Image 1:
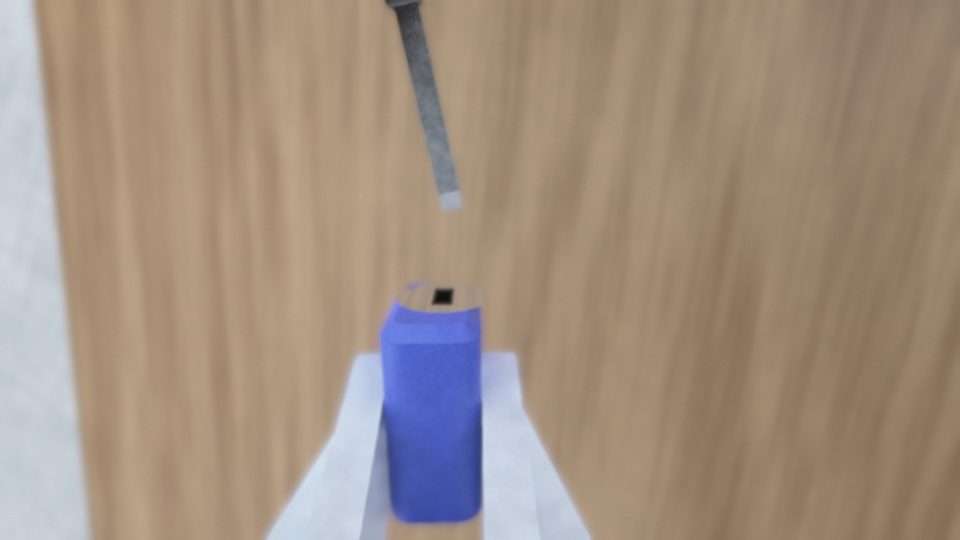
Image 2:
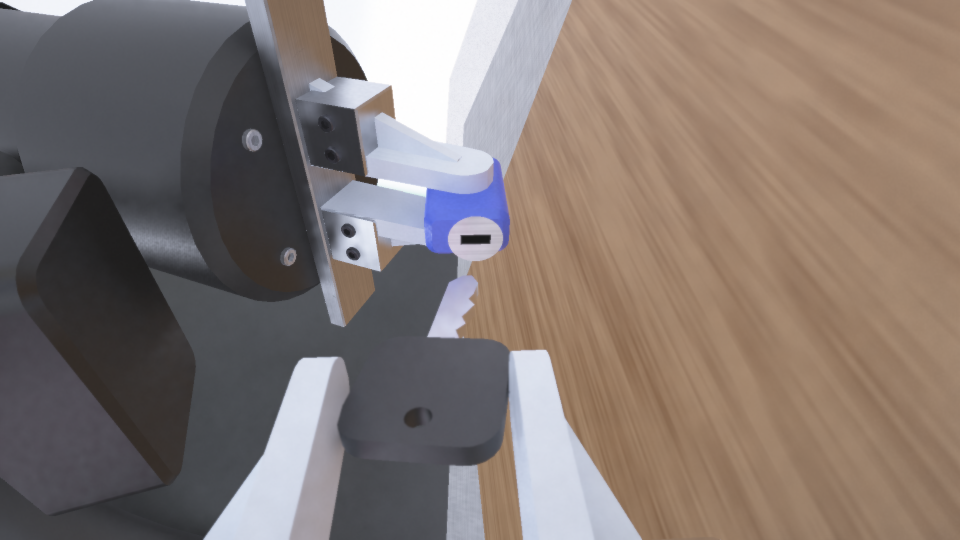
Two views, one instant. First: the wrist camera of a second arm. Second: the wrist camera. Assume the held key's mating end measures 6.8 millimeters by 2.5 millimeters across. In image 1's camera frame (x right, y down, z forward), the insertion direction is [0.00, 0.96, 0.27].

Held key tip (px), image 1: (452, 207)
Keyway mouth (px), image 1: (443, 296)
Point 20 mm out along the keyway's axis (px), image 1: (439, 147)
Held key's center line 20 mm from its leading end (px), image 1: (413, 35)
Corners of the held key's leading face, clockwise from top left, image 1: (442, 206), (461, 202), (463, 207), (443, 211)
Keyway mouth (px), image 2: (475, 239)
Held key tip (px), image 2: (467, 280)
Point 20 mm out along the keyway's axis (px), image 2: (479, 297)
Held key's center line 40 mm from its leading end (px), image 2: (422, 417)
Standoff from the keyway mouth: 13 mm
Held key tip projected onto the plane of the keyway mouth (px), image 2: (466, 245)
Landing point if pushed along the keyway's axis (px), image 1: (454, 301)

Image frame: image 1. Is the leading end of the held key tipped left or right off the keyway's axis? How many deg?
Right, 11°

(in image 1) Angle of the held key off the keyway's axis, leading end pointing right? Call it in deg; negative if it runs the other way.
11

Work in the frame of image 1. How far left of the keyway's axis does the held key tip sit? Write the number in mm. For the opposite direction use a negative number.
-2

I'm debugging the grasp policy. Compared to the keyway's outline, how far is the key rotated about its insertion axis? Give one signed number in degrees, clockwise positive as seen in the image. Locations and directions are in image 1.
-4°

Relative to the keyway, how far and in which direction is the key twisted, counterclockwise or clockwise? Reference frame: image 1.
It's twisted 4° counterclockwise.

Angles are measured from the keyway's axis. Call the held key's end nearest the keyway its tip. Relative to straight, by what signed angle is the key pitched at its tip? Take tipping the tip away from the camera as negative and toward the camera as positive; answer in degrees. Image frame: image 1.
-10°

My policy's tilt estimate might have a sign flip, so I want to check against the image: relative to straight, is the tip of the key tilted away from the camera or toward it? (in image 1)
The tip is tilted away from the camera.

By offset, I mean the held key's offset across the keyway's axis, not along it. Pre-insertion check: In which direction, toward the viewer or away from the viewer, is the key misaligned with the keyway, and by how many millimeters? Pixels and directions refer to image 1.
Toward the viewer, 2 mm
